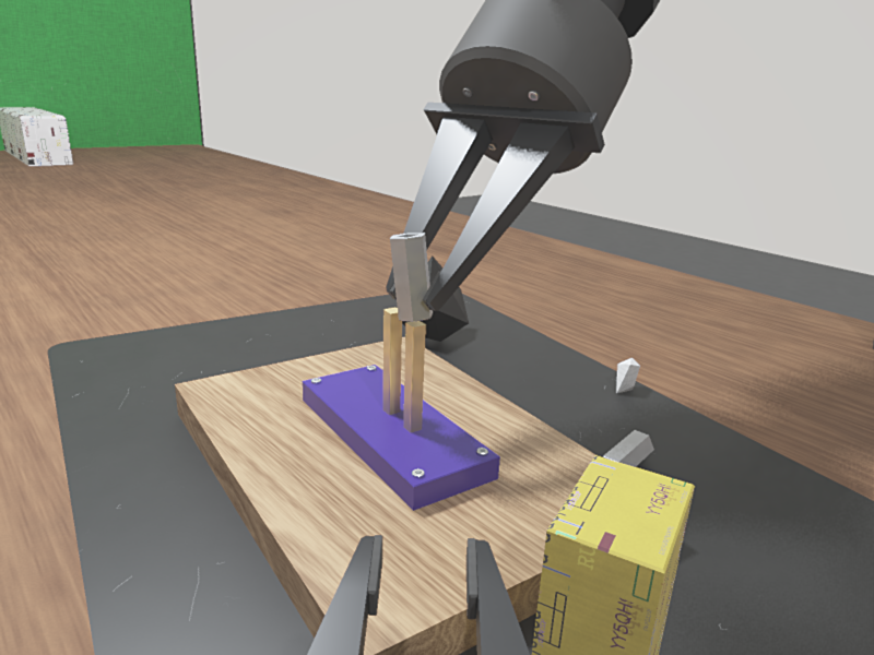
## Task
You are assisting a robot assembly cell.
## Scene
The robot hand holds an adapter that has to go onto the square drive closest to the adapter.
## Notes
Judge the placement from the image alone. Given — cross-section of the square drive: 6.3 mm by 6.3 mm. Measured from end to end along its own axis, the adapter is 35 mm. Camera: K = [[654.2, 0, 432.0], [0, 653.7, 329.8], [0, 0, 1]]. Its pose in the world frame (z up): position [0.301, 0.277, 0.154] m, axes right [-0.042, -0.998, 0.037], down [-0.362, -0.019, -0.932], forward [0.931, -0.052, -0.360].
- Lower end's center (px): (415, 317)
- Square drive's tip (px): (415, 323)
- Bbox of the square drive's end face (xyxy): [405, 320, 426, 327]
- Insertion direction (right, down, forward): [-0.04, 0.93, 0.36]
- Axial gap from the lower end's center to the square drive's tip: 3.0 mm
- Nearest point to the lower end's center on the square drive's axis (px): (415, 317)
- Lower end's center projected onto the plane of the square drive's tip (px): (415, 323)
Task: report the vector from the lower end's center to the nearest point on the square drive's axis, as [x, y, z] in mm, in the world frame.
[0.0, 0.0, 0.0]
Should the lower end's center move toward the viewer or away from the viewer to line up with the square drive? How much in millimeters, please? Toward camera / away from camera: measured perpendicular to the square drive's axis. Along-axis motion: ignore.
0.0 mm
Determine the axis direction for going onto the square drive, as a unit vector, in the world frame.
[0.00, 0.00, -1.00]
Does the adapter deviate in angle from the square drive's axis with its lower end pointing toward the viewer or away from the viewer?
Toward
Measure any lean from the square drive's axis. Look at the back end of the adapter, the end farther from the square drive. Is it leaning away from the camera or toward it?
Away
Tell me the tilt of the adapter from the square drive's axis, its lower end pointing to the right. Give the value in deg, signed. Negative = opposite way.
7
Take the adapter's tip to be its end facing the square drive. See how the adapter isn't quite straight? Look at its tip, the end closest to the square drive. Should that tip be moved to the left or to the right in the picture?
Left
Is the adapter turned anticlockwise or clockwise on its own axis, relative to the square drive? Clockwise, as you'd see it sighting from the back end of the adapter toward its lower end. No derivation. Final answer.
Anticlockwise
